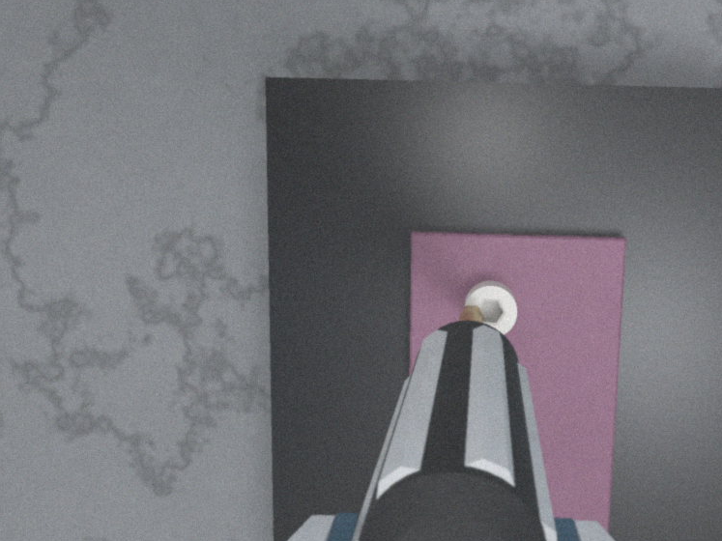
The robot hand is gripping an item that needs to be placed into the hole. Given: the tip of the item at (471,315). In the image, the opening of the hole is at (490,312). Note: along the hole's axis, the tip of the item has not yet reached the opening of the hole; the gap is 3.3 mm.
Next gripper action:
Shift the item 4 mm right. Then slide it straight in.
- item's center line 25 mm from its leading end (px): (469,338)
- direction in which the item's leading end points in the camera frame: [0.02, -0.18, 0.98]
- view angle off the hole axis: 11.5 deg
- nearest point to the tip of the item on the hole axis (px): (490,314)
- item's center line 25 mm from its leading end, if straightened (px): (469,339)
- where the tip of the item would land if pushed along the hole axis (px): (471,312)
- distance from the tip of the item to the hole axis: 4 mm
